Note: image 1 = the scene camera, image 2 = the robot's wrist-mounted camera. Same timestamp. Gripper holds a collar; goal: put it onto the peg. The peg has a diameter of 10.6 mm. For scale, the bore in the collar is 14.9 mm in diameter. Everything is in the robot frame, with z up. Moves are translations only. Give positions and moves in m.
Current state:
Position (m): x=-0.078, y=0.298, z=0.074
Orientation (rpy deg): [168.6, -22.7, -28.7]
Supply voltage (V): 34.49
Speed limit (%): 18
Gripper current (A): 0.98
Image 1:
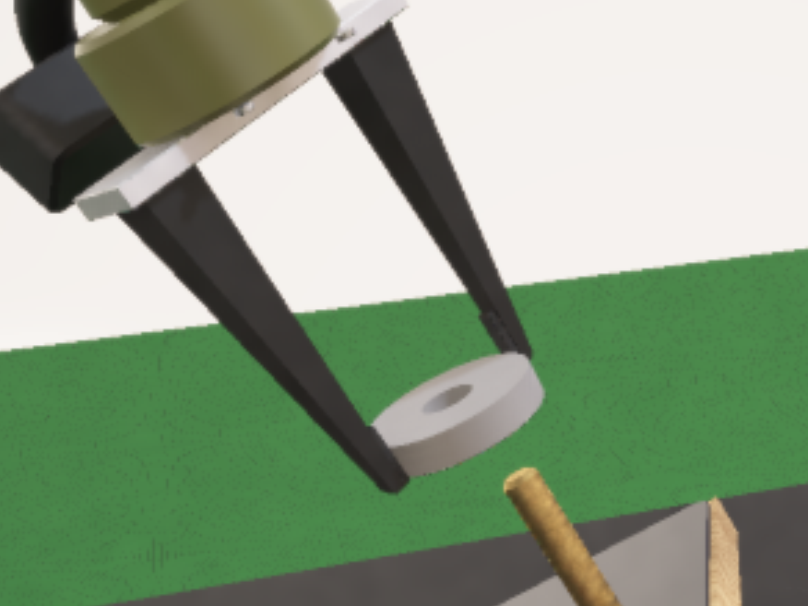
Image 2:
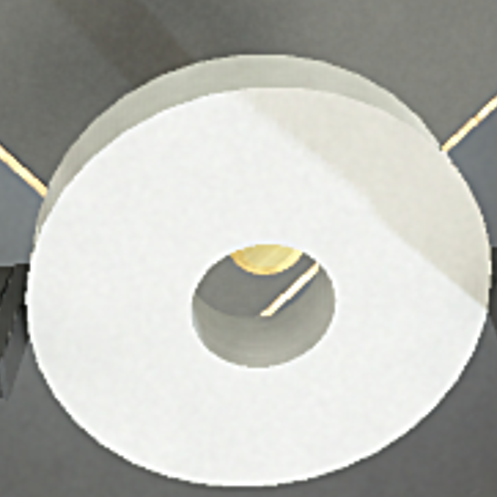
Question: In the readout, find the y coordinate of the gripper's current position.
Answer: 0.298

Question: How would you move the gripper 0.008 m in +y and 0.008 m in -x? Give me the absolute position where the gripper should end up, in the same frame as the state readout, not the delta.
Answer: x=-0.086, y=0.306, z=0.074
